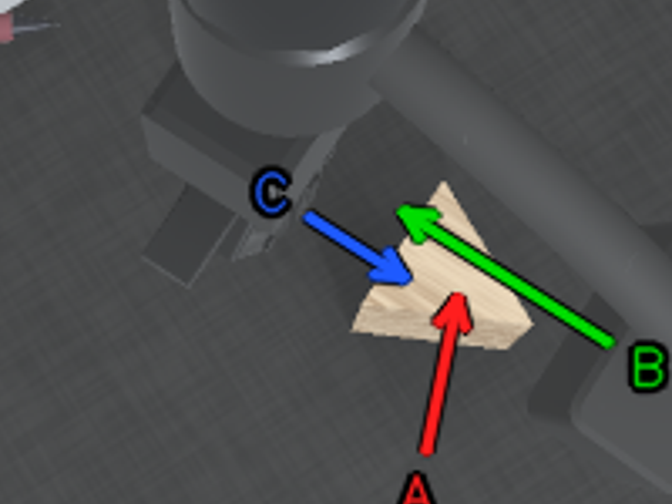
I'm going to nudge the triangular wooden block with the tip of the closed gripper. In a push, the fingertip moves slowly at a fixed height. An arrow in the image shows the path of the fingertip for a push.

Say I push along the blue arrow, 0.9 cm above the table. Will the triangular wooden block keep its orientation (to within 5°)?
Yes
